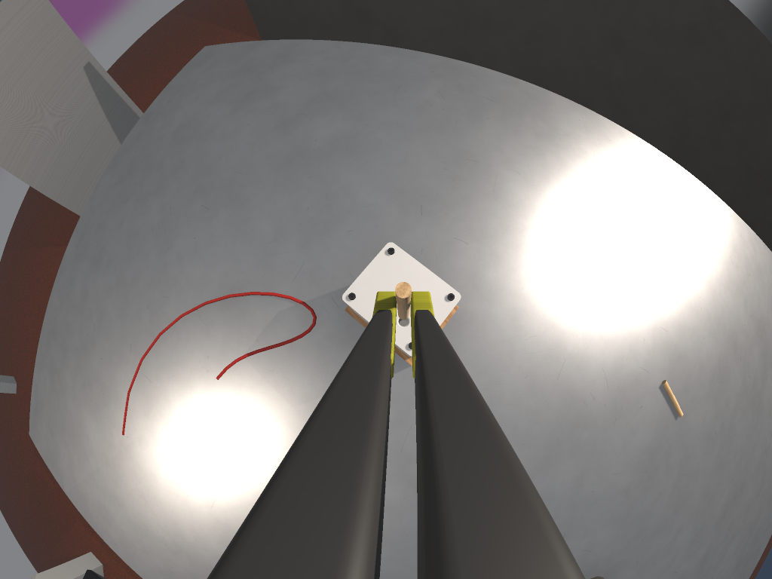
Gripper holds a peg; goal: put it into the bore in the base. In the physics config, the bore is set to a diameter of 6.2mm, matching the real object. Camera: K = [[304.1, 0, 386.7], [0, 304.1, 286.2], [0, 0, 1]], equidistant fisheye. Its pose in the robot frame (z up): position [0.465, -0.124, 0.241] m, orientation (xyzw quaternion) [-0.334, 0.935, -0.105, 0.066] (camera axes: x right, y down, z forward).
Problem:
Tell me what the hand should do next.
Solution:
It's lined up and straight, so push it straight in.
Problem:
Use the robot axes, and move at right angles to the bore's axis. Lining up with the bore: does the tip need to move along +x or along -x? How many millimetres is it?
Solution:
0.0 mm
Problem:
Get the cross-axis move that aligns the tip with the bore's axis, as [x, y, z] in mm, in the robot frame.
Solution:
[0.0, 0.0, 0.0]
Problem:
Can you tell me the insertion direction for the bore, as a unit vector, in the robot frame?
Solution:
[0.00, 0.00, -1.00]
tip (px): [403, 314]
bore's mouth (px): [403, 321]
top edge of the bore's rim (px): [403, 316]
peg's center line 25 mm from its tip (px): [403, 305]
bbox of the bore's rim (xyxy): [398, 316, 408, 326]
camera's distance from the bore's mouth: 18.3 cm
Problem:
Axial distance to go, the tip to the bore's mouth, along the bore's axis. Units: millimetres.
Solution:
Unclear from nearly end-on: probably 20 to 39 mm. A side view would help.
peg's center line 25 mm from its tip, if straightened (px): [403, 305]
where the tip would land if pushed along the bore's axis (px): [403, 321]
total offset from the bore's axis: 0.0 mm
